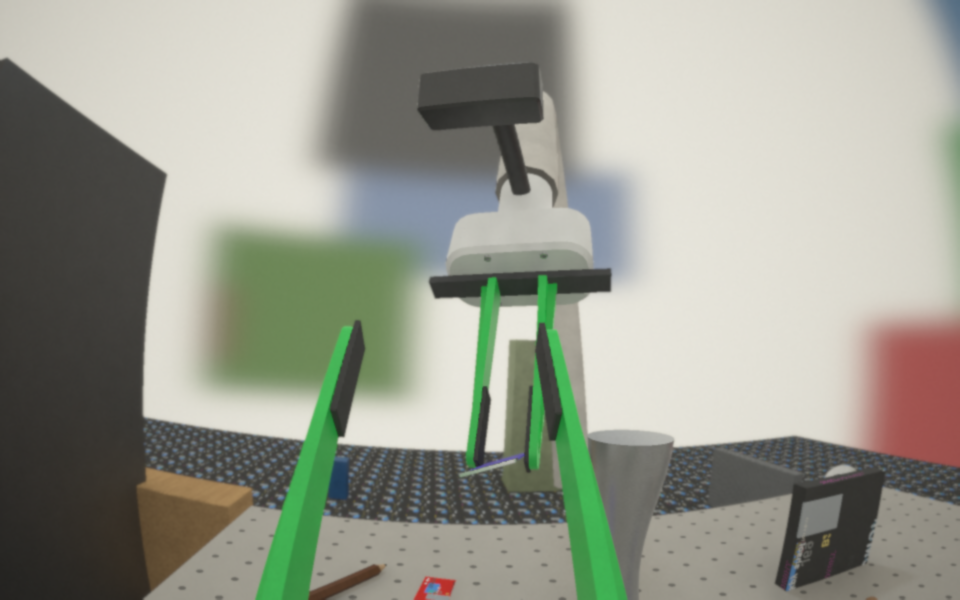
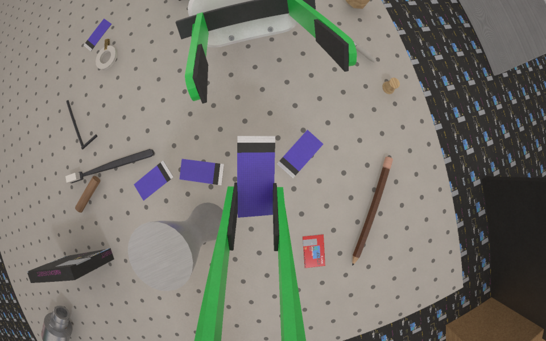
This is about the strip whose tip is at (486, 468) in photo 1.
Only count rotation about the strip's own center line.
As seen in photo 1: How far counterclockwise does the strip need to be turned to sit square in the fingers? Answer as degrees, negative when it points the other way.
-17
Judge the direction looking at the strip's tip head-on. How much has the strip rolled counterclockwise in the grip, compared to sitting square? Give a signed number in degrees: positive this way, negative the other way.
17
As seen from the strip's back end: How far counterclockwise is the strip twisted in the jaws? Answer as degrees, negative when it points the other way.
-17
